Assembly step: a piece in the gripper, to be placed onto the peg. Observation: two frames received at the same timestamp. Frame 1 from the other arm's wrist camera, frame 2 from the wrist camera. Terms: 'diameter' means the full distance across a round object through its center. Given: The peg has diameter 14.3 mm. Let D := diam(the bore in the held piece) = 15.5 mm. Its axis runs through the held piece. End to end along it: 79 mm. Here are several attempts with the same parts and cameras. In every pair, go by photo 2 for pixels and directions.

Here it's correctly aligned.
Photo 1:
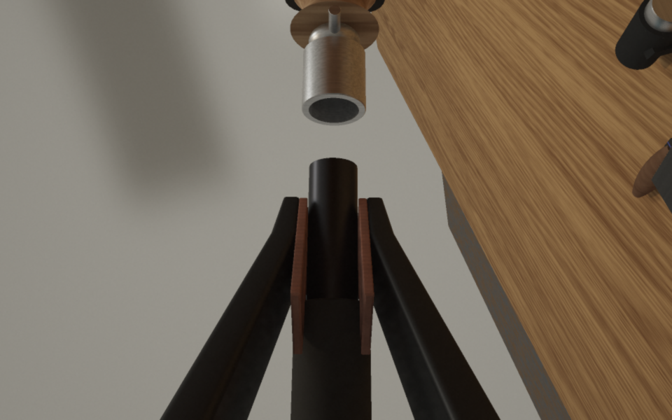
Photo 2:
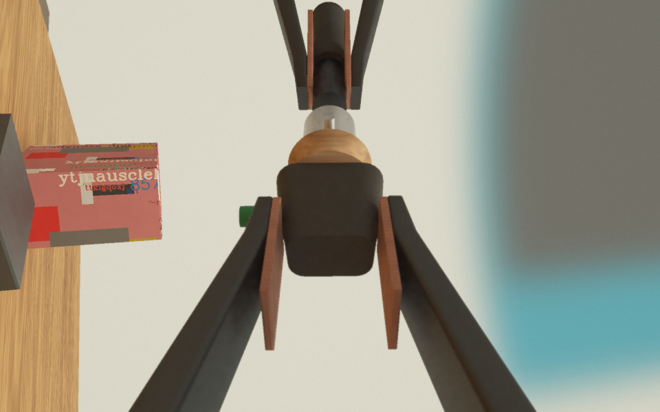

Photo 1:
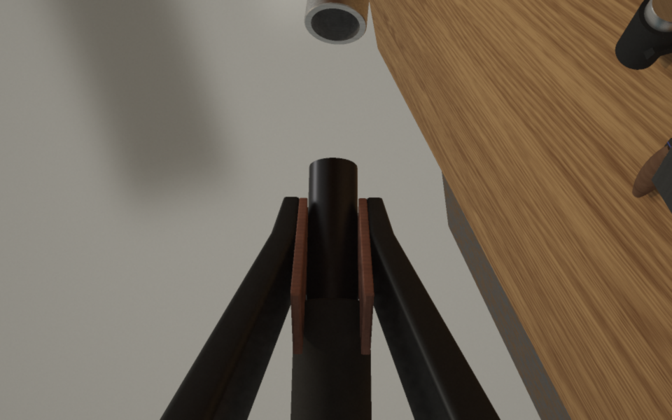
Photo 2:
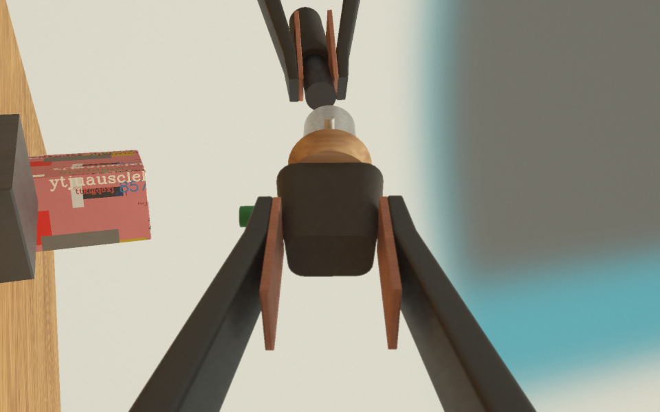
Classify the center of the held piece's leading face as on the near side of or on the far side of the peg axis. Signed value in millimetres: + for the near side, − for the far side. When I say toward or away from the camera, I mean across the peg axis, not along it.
5.2

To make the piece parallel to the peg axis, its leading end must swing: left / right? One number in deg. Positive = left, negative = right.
5.3
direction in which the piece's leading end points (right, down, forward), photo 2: [-0.01, -0.55, 0.83]
